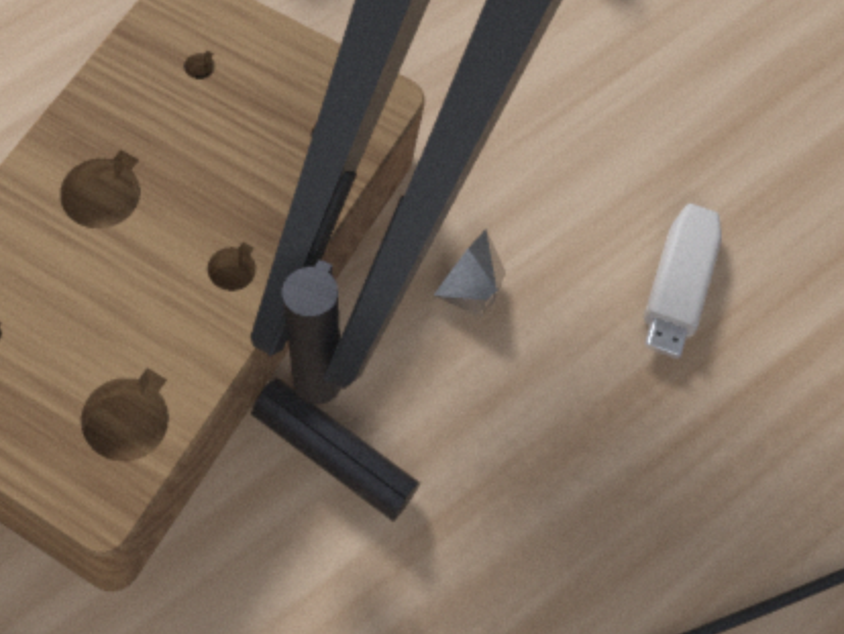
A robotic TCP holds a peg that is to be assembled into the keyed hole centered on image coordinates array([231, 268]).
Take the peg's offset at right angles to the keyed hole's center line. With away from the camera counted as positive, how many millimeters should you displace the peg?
24 mm
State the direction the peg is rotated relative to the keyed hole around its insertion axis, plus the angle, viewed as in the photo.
counterclockwise, 6°
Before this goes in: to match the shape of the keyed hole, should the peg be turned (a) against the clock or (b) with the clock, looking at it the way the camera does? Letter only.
b
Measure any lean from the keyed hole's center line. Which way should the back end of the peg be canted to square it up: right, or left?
It should be canted right.
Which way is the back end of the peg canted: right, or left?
It's canted left.
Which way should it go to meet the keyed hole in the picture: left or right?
Left
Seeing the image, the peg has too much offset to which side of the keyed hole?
The right
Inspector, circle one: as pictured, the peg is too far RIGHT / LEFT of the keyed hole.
Right
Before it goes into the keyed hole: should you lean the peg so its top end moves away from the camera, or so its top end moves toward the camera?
toward
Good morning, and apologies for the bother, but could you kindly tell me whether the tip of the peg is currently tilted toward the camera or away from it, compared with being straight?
Toward
